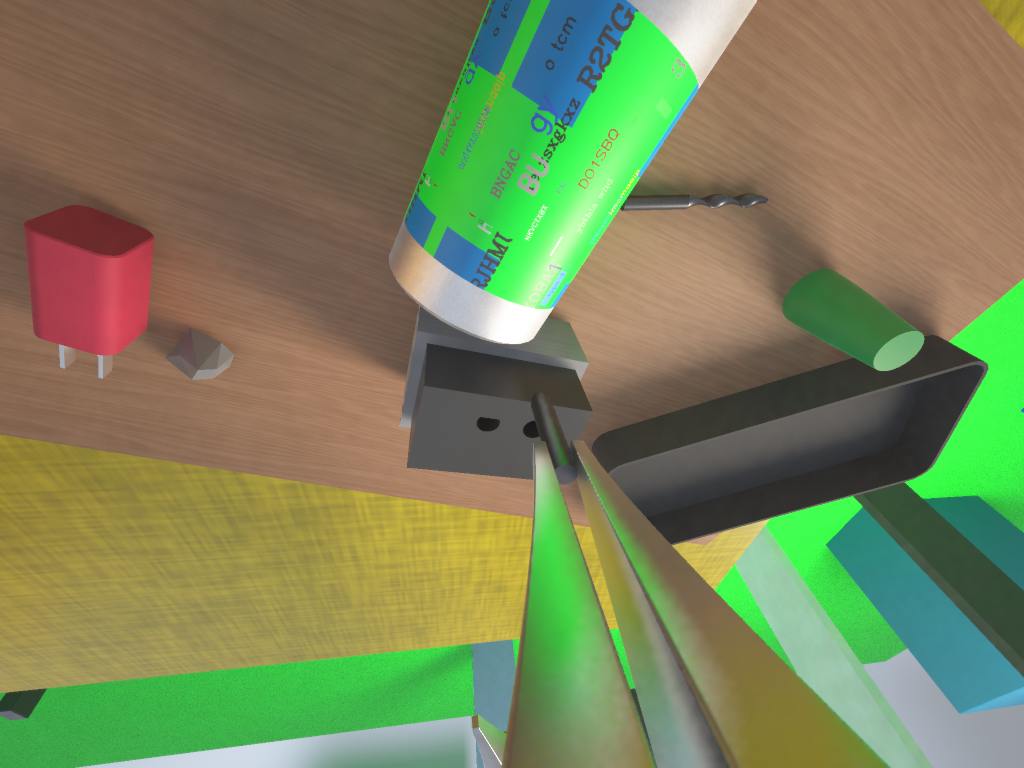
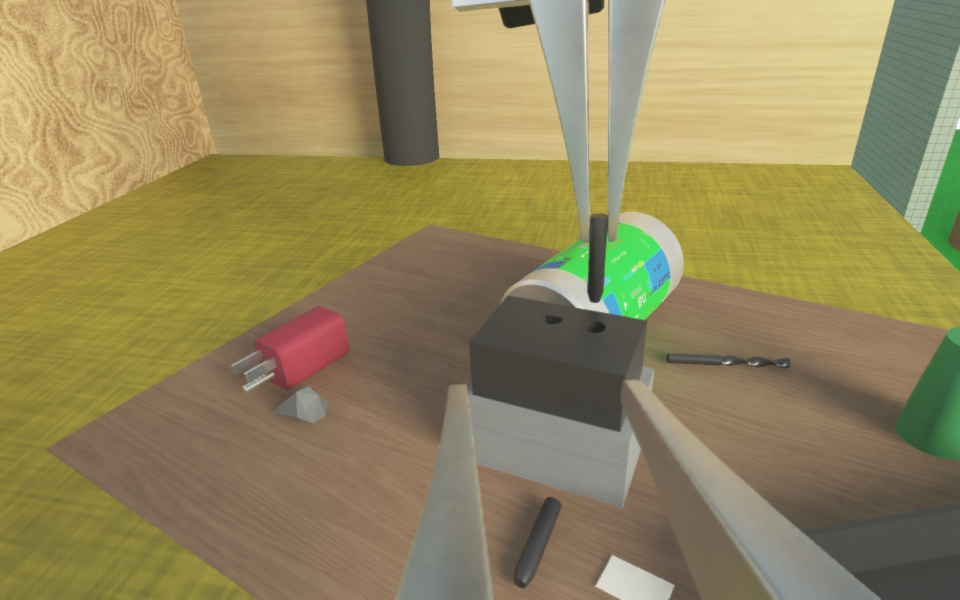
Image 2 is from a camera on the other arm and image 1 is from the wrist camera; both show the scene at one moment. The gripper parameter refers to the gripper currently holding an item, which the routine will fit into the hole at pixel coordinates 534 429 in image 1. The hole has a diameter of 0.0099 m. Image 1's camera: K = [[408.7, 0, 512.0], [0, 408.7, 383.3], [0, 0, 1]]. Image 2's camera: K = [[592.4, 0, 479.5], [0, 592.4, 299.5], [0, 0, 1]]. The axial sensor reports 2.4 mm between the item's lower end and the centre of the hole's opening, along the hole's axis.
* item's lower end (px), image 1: [539, 397]
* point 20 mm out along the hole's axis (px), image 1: [543, 466]
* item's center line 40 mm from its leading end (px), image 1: [564, 472]
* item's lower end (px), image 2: [594, 300]
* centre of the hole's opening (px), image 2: [594, 326]
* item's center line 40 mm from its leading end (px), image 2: [599, 217]
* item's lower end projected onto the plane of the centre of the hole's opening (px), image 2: [594, 305]
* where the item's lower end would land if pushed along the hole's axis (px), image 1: [537, 393]
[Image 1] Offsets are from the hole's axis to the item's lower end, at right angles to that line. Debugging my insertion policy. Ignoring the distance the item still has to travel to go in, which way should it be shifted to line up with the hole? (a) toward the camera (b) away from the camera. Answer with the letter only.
b
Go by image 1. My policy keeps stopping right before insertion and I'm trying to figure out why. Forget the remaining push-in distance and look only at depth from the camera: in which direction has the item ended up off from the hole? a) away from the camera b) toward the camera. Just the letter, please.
b
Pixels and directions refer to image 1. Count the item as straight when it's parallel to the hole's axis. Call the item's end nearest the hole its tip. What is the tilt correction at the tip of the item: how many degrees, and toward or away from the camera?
6° toward the camera
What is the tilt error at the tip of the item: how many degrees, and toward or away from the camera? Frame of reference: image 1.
6° away from the camera
